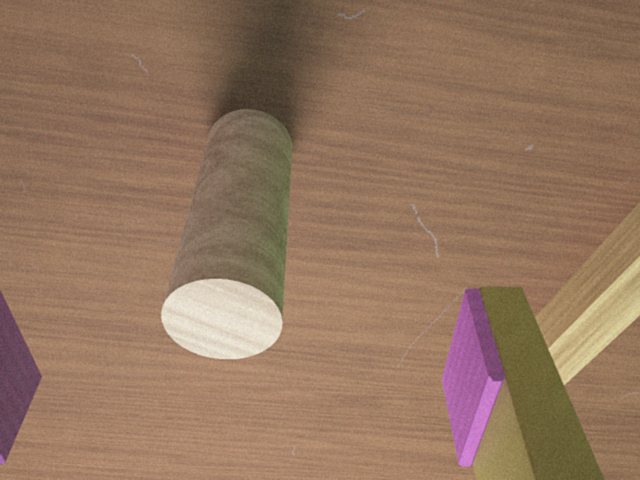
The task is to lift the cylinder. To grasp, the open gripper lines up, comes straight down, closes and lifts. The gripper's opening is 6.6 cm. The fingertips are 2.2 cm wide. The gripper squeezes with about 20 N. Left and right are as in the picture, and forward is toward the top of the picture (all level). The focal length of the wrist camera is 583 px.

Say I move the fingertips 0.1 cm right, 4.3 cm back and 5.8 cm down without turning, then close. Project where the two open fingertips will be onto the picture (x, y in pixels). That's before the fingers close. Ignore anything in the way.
(156, 272) and (394, 274)

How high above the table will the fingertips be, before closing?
5.2 cm

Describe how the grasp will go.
It's held firmly, and lifts cleanly.

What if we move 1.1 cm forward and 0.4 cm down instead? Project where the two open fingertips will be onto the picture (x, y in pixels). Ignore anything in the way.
(8, 265) and (458, 270)

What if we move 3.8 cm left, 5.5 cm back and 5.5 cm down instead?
(25, 309) and (257, 311)
